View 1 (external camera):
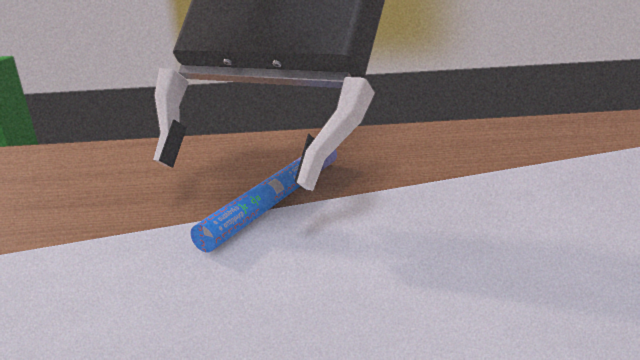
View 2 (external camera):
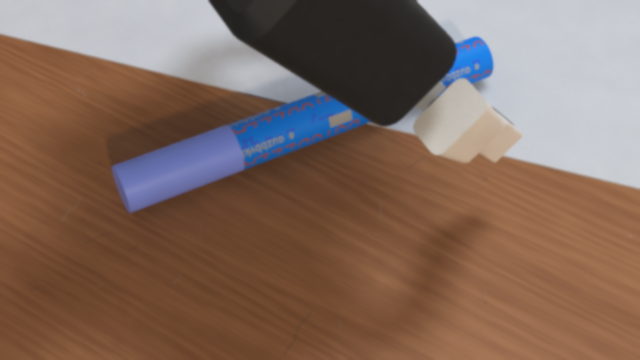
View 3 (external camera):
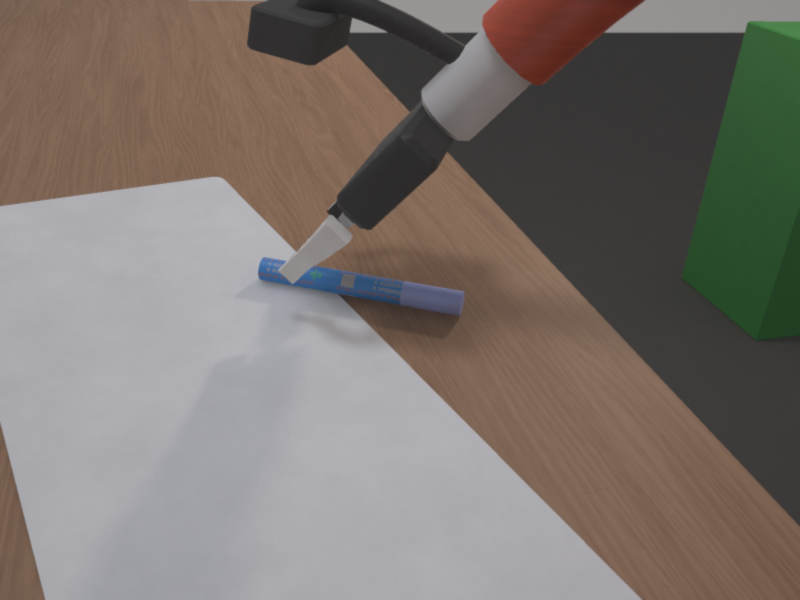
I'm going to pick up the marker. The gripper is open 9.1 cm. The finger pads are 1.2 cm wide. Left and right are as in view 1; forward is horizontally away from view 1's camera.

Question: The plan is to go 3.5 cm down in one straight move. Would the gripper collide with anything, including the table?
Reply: Yes.
